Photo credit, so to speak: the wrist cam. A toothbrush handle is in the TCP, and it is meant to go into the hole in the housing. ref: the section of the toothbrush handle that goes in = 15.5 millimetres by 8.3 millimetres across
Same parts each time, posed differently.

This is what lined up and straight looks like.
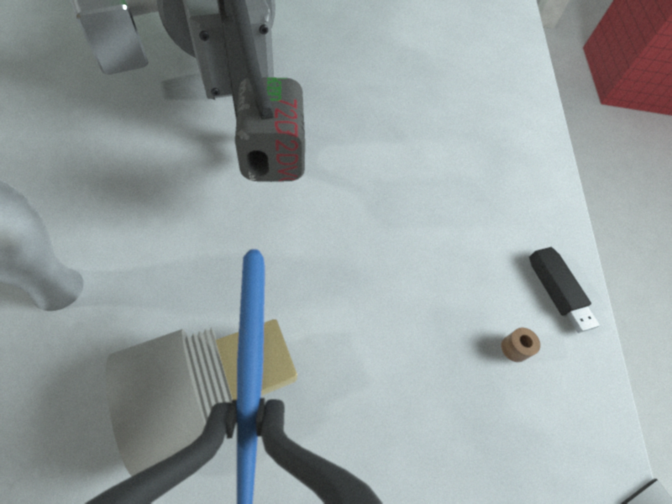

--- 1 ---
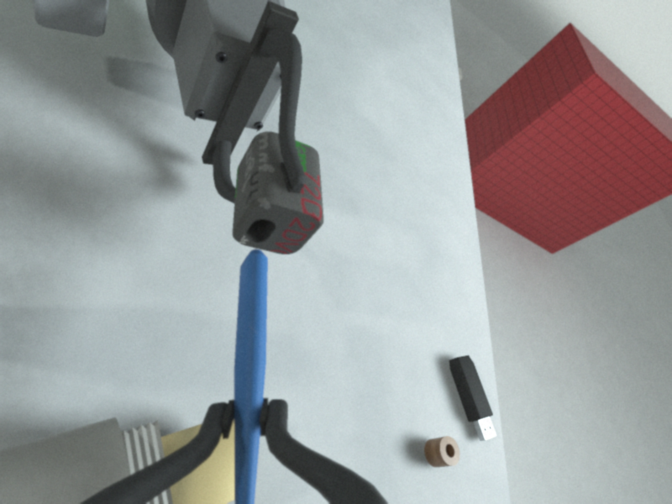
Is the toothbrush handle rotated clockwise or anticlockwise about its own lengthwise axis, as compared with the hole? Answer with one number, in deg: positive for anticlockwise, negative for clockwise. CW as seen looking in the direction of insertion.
-1
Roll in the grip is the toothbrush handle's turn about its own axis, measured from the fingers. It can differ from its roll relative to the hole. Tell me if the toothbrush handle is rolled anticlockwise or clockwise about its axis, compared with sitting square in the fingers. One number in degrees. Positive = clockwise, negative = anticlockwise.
+28
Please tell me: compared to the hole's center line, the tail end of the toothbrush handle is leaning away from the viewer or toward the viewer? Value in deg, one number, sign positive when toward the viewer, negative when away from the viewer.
0
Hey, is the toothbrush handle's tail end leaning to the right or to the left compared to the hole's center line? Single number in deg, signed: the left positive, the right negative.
0
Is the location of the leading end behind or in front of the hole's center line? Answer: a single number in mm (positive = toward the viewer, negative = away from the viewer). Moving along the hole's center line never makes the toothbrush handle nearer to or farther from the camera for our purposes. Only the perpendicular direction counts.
-4
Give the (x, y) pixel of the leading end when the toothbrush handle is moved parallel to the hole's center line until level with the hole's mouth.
(254, 237)

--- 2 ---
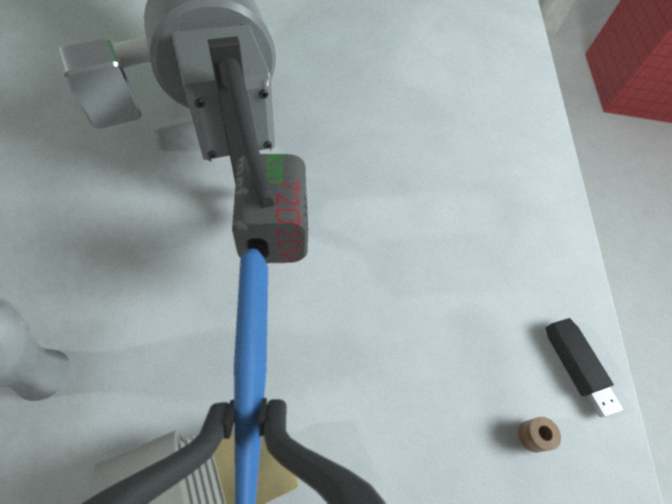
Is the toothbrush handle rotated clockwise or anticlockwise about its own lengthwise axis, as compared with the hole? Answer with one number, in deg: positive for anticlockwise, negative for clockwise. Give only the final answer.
+19
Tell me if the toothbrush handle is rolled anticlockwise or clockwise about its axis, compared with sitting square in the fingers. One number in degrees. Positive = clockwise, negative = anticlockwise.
-19
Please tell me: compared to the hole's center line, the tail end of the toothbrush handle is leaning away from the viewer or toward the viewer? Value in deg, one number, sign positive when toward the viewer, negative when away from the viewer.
0
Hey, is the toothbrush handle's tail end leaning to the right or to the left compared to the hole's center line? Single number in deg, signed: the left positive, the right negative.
0
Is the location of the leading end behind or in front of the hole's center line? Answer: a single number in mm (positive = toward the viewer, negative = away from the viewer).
+10
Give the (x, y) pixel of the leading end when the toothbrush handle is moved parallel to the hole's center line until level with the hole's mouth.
(255, 236)

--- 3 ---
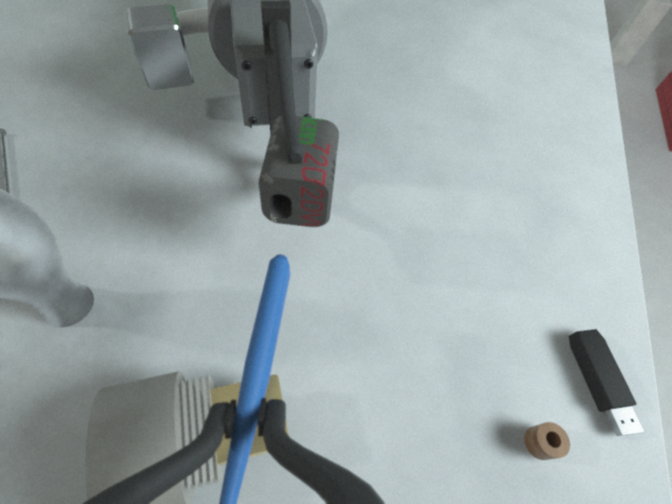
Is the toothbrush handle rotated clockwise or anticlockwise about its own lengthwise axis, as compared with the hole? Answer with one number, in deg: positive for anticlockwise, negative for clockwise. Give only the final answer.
+3
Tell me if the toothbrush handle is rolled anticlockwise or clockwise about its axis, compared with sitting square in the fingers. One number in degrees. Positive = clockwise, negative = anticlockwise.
-2
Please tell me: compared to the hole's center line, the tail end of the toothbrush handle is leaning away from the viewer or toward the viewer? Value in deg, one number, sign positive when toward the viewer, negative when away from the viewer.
+2
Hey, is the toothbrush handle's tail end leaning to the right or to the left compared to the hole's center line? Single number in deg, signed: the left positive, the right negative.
+2
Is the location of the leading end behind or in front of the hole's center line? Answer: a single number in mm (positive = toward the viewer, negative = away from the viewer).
-2
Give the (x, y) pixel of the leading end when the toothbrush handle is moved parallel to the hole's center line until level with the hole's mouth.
(290, 211)
